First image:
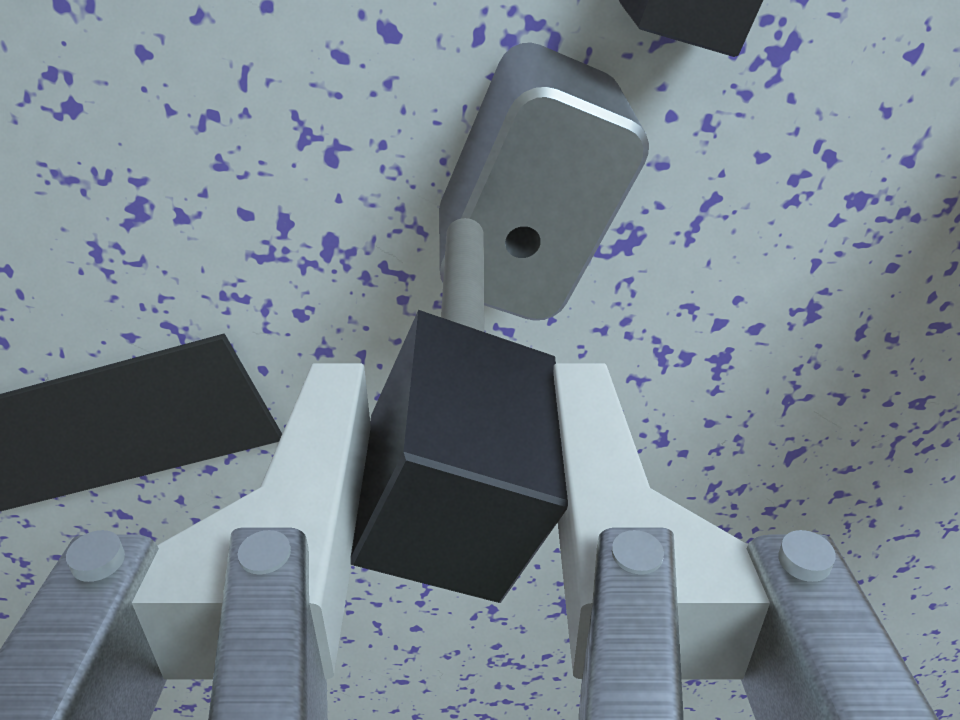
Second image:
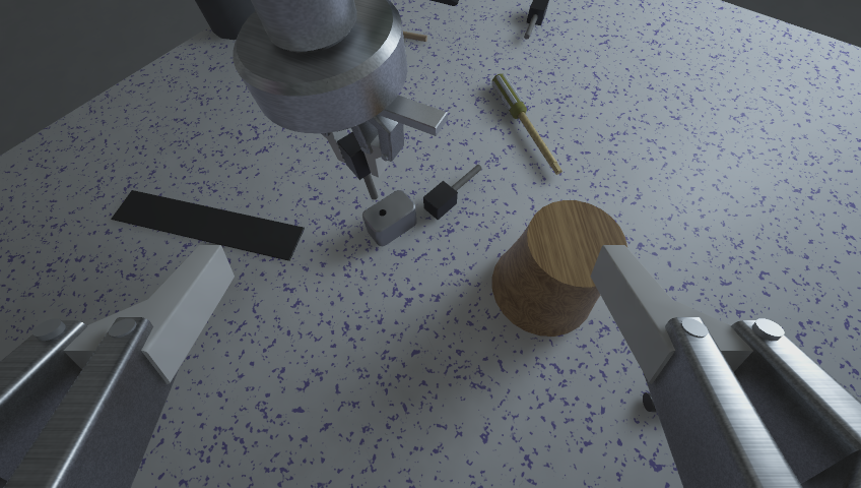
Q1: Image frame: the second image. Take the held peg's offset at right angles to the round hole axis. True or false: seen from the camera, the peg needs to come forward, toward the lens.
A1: True

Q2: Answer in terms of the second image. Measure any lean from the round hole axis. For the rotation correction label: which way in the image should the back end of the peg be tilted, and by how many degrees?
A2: Right, 3°

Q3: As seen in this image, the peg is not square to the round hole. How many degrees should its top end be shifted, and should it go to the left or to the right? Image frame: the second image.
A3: 3 degrees, to the right

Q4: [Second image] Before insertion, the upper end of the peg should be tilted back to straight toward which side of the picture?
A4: Right

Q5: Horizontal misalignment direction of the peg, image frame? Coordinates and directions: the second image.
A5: left
